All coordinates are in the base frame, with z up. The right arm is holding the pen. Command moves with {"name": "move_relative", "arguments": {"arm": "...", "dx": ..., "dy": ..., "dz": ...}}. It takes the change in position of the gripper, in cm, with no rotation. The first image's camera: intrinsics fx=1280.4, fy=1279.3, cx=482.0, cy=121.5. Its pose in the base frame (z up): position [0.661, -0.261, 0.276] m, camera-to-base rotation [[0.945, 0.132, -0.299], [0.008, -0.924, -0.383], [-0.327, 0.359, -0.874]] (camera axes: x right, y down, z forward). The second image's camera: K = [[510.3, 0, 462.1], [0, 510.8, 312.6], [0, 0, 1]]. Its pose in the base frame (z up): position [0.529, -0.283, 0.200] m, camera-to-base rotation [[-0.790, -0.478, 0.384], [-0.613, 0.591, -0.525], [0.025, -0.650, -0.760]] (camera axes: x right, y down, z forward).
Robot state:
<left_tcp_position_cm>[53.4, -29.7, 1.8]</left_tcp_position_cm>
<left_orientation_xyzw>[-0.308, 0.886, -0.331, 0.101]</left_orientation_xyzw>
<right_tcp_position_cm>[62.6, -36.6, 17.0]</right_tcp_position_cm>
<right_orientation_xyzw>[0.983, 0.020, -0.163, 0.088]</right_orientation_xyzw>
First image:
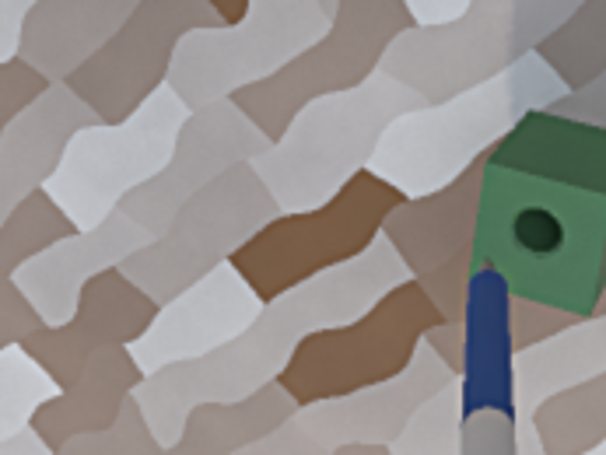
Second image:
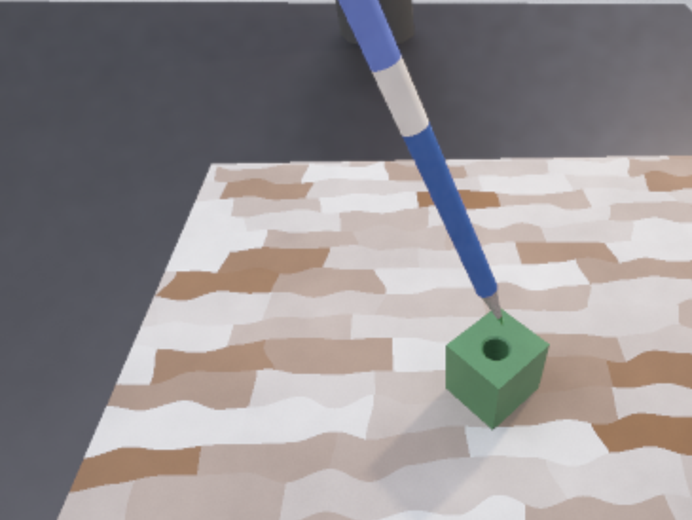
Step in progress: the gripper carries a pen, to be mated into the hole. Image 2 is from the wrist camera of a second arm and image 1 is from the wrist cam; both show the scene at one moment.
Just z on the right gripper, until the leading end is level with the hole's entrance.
{"name": "move_relative", "arguments": {"arm": "right", "dx": 0.0, "dy": 0.0, "dz": -2.2}}

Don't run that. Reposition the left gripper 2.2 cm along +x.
{"name": "move_relative", "arguments": {"arm": "left", "dx": 2.2, "dy": 0.0, "dz": 0.0}}
